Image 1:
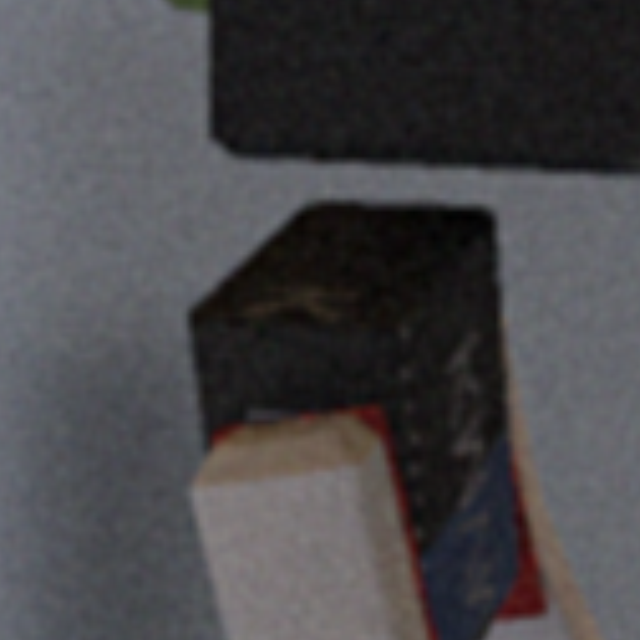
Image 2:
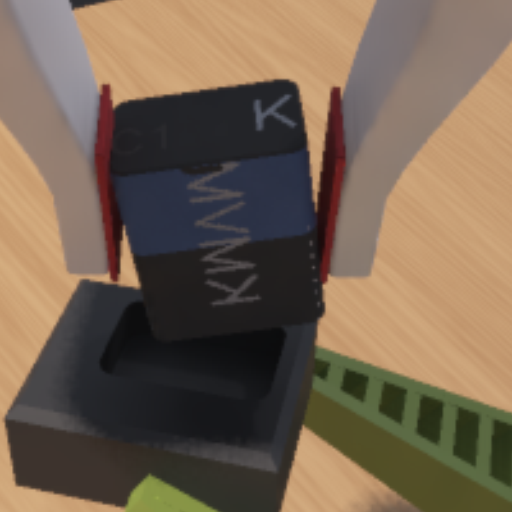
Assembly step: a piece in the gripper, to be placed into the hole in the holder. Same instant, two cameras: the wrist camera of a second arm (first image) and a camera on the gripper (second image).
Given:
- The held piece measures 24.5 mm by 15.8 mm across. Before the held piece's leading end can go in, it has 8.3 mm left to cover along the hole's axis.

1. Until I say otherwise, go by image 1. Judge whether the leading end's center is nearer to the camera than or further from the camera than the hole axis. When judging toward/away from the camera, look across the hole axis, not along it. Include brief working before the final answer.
Image 1: leading end at (349, 257), hole at (412, 128)
Image 2: leading end at (236, 294), hole at (194, 348)
Let g be the gap along the axis, d the offset away from image 1's camera, and s the offset to the right in image 1
s ≈ -4.2 mm
In image 1 it looks 9.0 mm out along the axis: 0.99 g - 0.16 d = 9.0
In image 2 it looks 6.2 mm across the axis (right is positive): -0.95 d - 0.3 s = 6.2
Solving: g = 8.3 mm, d = -5.2 mm
So: Nearer

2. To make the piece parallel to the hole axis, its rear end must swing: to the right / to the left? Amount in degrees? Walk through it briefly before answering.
Leading end at (349, 257)
10 mm back along its center line: (361, 388)
If it were straight, that would be at (345, 394)
The difference has a component of 16.0 px to the right
At about 13.92 px/mm, that's 16.0 / 13.92 = 1.1 mm
Its rear end leans asin(1.1 / 10) = 6° that way, so its leading end points to the left
So: Left, 6°

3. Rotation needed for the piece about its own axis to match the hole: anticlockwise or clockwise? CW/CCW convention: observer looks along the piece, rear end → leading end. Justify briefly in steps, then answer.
Across its leading end, its midline runs from (250, 253) to (451, 261)
Matched to the hole, that would run from (242, 263) to (456, 250)
So it's rolled about 16° anticlockwise
So: Clockwise

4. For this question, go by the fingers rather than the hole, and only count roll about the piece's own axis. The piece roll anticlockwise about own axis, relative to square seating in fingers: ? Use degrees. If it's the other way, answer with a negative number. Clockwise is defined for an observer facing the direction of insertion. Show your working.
Across its leading end, its midline runs from (250, 253) to (451, 261)
Square in the fingers, that would run from (248, 255) to (453, 259)
So it's rolled about 3° anticlockwise
So: 3

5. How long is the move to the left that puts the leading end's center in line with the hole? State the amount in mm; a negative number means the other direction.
-4.2

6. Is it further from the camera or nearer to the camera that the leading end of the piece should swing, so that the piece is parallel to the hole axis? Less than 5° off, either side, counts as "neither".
Further

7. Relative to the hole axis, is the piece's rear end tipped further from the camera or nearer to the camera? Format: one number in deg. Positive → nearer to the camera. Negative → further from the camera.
-7

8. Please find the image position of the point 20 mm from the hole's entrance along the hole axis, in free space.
(402, 397)

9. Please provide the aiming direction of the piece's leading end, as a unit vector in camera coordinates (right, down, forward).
[-0.07, -0.91, -0.40]

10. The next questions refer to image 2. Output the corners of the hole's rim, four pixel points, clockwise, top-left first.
(129, 298), (289, 325), (266, 403), (93, 371)

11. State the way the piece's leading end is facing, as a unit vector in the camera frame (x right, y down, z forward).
[0.13, 0.72, 0.68]

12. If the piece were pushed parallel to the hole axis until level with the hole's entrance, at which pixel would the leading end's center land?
(235, 336)

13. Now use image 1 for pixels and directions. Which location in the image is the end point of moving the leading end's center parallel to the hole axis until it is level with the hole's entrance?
(352, 138)

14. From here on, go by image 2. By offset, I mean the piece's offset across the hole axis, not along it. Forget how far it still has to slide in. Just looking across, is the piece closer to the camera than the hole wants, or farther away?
farther away
